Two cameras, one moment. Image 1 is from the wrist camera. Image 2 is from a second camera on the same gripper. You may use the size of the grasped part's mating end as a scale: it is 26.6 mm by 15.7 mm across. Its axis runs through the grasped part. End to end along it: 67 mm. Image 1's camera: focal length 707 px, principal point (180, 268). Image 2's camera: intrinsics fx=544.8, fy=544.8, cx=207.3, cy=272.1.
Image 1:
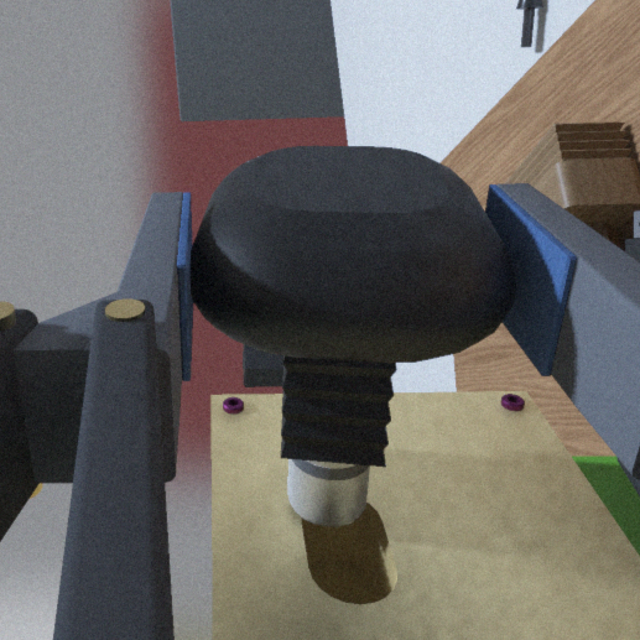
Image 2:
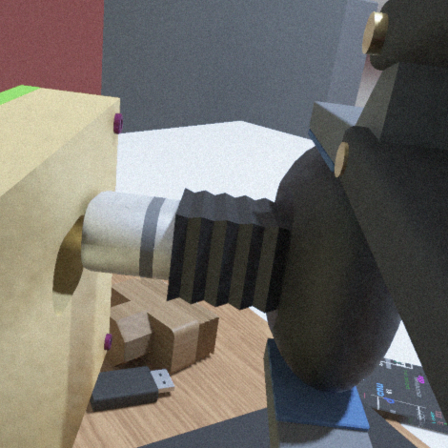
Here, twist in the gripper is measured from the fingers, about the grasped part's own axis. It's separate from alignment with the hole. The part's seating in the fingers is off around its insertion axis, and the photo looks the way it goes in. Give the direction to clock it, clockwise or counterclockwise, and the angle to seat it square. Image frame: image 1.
counterclockwise, 8°

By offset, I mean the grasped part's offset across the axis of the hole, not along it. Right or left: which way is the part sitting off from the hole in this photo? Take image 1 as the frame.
left

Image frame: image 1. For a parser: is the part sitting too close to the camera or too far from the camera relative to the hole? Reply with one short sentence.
It is too far from the camera.

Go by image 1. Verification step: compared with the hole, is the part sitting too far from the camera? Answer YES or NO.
YES

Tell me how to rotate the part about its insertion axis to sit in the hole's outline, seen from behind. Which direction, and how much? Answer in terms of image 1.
Counterclockwise, 8 degrees

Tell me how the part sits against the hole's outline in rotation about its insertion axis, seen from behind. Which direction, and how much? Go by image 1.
Clockwise, 8 degrees

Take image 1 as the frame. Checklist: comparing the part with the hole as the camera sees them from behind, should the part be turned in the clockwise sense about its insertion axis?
No
